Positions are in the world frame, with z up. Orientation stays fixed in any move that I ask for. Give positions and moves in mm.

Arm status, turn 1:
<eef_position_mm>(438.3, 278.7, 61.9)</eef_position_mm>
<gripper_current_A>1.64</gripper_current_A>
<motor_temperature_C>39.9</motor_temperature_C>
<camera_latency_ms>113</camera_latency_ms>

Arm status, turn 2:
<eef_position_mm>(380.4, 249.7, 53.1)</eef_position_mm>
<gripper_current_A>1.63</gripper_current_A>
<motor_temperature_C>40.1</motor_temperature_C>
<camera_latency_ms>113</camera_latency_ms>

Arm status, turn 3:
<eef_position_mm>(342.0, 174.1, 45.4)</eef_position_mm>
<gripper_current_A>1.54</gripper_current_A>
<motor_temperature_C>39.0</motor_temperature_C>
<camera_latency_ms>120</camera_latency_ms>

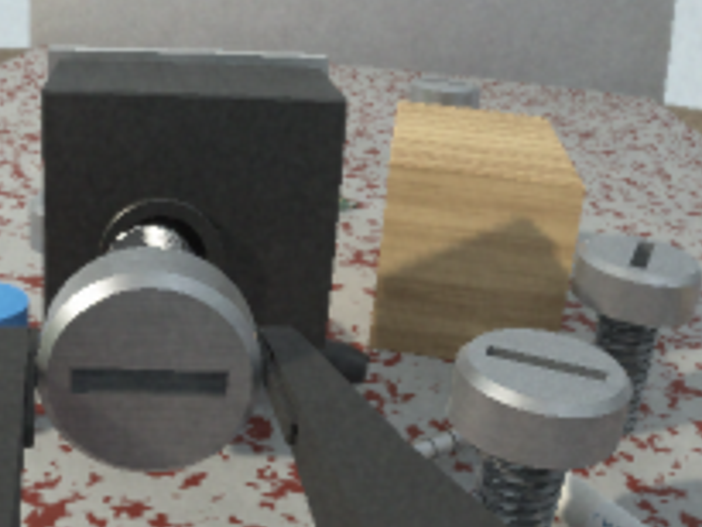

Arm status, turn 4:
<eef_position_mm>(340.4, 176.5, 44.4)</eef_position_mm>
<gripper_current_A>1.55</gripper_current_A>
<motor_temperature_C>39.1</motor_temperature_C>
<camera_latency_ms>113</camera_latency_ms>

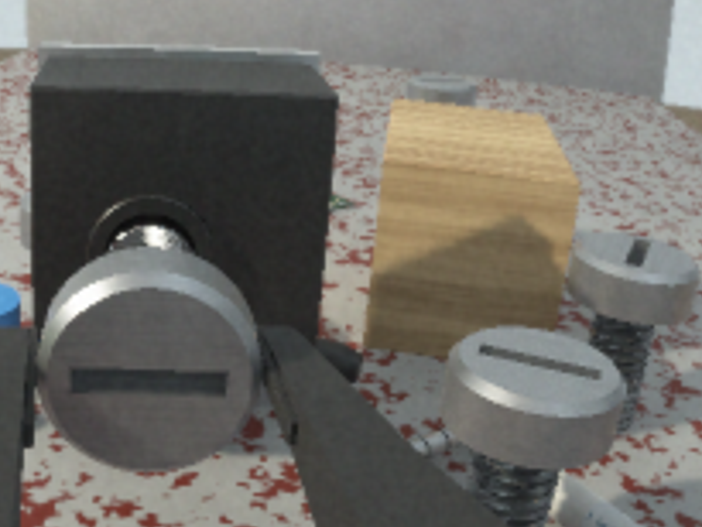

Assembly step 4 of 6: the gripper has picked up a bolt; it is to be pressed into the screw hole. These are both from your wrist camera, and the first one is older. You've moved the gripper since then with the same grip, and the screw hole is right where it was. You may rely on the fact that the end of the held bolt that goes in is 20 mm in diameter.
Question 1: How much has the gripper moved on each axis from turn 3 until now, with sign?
(-1.6, 2.4, -1.0)
